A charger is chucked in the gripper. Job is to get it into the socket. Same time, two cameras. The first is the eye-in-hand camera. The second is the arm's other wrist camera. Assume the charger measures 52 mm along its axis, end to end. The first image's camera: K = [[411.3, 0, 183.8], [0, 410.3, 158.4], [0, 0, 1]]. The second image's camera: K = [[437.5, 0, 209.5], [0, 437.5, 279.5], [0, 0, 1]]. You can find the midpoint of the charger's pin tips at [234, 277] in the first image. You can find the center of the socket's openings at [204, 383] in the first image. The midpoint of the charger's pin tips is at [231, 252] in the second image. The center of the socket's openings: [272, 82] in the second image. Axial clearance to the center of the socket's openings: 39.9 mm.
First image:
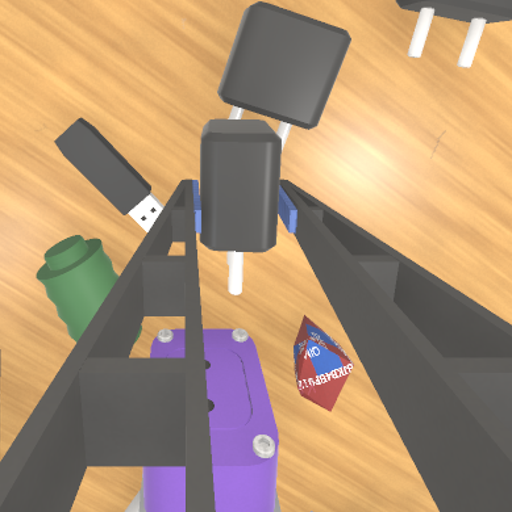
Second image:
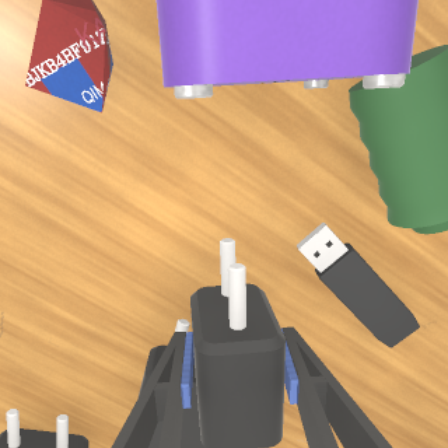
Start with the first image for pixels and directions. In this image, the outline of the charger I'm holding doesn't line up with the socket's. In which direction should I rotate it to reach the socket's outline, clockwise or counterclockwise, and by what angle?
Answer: Counterclockwise, 5°.
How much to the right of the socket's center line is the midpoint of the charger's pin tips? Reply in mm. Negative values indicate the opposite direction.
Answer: +10
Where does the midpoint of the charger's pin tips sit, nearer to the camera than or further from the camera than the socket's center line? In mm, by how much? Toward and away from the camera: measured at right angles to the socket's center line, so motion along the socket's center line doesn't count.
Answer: further, 4 mm
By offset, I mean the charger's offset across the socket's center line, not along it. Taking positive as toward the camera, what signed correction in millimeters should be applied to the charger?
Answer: +4 mm
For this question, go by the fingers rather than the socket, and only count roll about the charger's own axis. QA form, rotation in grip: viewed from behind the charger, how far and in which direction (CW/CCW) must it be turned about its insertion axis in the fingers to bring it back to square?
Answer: 5° CCW
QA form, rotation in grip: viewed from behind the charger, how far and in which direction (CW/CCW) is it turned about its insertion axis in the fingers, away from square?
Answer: 5° CW
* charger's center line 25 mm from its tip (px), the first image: [236, 208]
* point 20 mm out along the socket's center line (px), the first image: [205, 334]
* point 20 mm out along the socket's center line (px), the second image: [271, 175]
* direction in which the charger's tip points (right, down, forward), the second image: [-0.04, -0.91, -0.41]
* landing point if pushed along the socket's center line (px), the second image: [226, 84]
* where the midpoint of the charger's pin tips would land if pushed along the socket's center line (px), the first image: [231, 376]
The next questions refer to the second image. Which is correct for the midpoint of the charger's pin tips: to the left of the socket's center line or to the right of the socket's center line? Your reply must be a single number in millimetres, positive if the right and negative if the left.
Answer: -10
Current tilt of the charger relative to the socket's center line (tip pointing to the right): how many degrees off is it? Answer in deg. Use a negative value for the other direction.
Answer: 0
